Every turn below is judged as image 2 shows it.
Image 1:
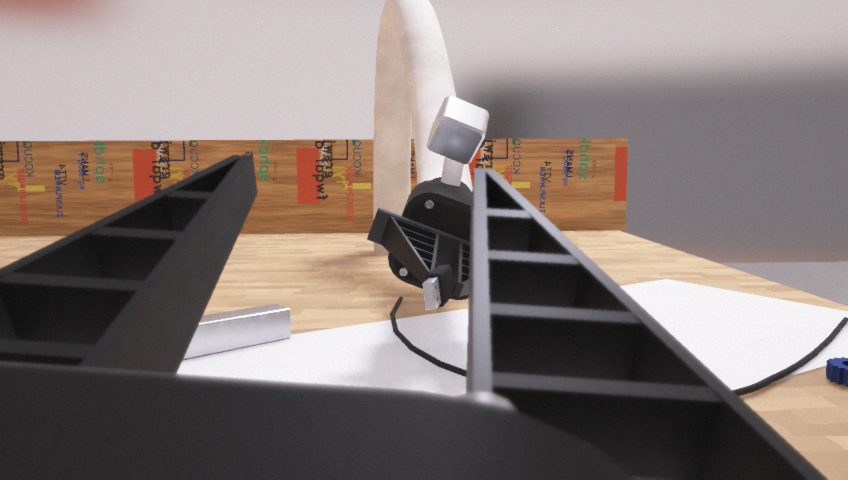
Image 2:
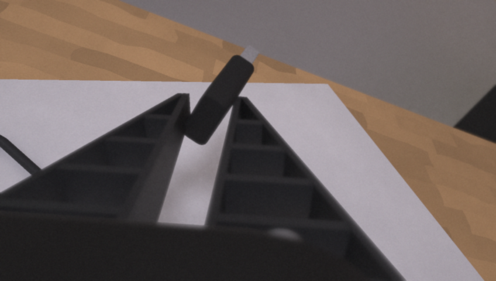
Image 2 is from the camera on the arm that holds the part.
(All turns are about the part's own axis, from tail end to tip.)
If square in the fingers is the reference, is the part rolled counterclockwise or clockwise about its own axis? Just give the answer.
Clockwise

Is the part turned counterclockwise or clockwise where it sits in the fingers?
Clockwise
